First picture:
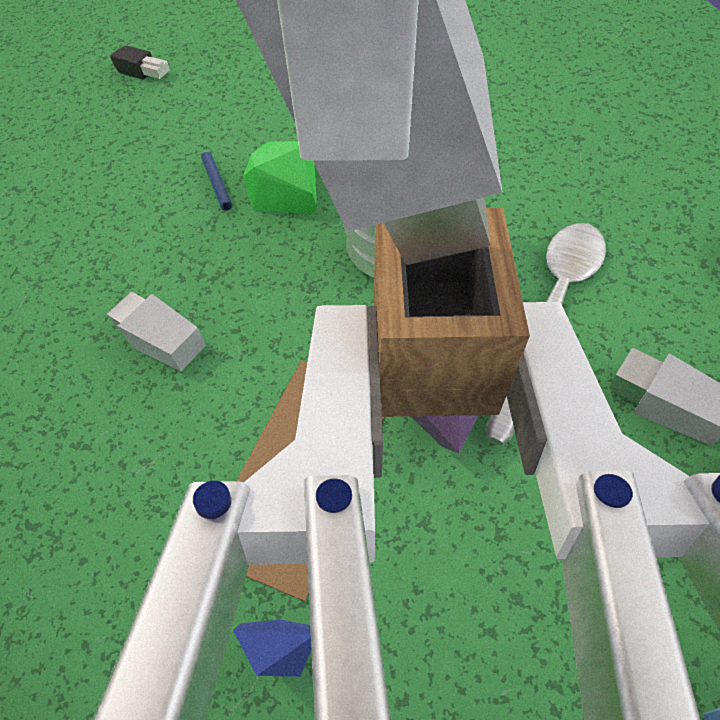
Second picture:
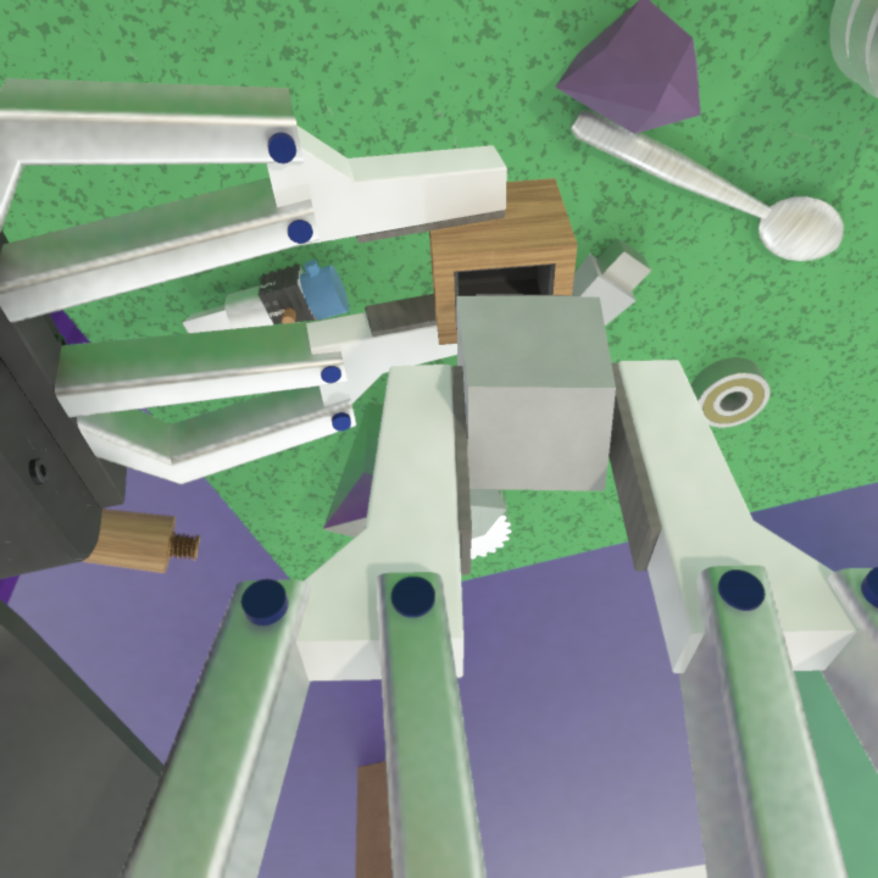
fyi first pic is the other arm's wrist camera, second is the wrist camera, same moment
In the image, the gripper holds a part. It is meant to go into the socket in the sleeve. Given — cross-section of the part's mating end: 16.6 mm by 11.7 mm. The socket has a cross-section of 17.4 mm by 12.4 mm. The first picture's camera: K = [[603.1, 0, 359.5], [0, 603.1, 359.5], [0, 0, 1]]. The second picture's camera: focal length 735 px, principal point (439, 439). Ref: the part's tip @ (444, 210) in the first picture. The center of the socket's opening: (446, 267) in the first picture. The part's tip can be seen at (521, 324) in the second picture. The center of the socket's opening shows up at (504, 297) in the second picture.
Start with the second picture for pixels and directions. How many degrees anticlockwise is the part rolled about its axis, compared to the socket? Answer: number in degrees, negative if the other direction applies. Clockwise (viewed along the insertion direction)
-2.2
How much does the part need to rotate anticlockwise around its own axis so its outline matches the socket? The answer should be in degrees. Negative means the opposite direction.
+2.2
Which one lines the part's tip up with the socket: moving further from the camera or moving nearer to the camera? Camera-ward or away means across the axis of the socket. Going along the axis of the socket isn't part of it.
further
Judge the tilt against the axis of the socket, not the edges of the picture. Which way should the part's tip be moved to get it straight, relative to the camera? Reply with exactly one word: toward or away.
toward
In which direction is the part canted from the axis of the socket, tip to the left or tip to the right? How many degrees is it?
1.5° right
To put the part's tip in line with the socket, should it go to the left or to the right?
left
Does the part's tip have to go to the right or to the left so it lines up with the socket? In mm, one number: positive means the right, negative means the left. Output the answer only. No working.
-2.2
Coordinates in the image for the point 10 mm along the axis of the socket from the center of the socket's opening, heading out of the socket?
(510, 331)
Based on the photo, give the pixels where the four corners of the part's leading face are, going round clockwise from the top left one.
(478, 294), (567, 295), (563, 354), (477, 353)
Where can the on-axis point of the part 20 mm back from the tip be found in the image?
(527, 365)
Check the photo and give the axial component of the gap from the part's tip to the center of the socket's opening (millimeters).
9.9
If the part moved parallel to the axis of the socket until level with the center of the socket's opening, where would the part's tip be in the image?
(514, 291)
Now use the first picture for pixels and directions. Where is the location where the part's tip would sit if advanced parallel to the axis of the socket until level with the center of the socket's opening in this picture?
(437, 258)
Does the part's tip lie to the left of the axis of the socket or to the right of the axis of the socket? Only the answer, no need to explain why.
left
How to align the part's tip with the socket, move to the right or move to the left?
right
